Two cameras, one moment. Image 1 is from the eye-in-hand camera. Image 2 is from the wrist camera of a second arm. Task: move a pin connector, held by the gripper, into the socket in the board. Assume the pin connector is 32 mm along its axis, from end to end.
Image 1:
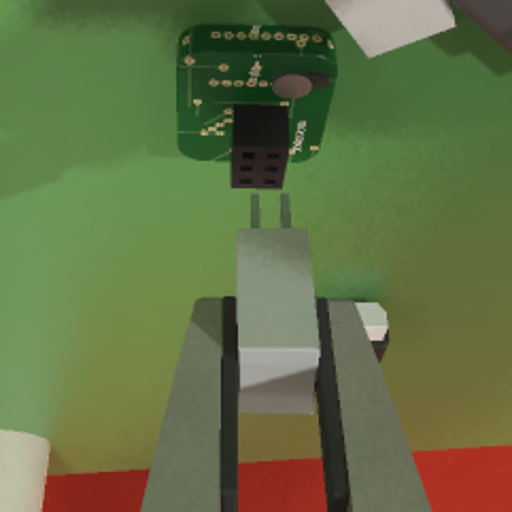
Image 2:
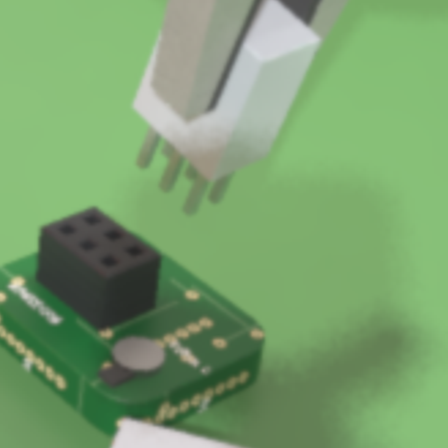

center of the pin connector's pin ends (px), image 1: [268, 216]
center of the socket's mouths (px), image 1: [259, 169]
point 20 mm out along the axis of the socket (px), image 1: [261, 260]
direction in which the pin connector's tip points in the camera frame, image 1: [0.03, -0.59, 0.81]
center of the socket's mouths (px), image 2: [100, 239]
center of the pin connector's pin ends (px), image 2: [178, 182]
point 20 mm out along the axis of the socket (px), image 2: [112, 128]
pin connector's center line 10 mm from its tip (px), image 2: [199, 131]
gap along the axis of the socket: 18.7 mm
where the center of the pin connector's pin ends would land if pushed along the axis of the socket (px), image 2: [164, 287]
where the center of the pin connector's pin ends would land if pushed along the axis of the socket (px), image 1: [265, 129]
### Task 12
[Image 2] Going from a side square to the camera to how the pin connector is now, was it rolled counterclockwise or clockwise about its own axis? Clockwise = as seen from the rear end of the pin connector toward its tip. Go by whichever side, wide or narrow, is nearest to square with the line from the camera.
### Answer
clockwise
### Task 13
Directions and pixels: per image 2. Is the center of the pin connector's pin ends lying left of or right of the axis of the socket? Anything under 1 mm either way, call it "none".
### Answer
right
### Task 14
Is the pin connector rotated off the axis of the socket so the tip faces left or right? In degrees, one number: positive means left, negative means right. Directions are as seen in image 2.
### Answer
11
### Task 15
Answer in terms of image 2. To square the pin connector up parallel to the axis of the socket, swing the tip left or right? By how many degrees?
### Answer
right, 11°
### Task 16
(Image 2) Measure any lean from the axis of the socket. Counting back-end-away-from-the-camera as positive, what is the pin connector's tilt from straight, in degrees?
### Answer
-10 degrees
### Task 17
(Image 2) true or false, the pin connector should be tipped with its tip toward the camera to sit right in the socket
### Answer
true
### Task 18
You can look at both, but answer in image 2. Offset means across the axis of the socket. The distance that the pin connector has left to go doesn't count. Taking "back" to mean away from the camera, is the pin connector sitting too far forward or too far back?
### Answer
too far forward
